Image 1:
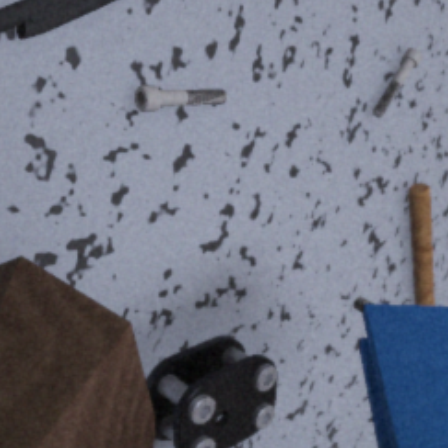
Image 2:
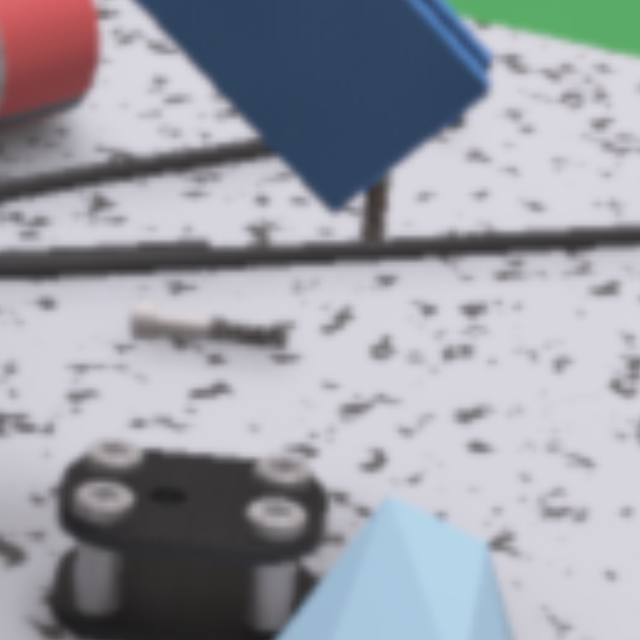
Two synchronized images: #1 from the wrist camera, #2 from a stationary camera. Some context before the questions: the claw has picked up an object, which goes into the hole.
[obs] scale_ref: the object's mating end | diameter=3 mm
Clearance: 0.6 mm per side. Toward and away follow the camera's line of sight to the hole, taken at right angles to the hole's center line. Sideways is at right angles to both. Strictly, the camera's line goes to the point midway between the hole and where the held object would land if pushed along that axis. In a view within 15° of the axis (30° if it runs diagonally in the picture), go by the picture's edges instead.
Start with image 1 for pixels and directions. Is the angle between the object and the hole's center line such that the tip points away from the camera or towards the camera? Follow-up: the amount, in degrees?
Can't tell exactly from this view: somewhere between 31° towards and 10° away. A closer look or another angle would help.

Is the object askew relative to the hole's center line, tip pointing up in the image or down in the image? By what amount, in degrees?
Can't tell exactly from this view: probably between 37° up and 4° down. A closer look or another angle would help.
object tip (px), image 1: (357, 302)
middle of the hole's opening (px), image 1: (222, 418)
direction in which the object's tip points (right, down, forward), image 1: [-0.68, -0.43, 0.59]
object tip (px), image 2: (372, 236)
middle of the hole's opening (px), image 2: (168, 496)
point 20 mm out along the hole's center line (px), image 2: (180, 332)
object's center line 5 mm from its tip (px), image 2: (376, 198)
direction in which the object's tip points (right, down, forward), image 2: [-0.03, 0.82, 0.57]
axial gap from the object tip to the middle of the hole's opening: 19.6 mm
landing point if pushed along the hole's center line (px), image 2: (357, 391)
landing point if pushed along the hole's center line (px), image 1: (289, 271)
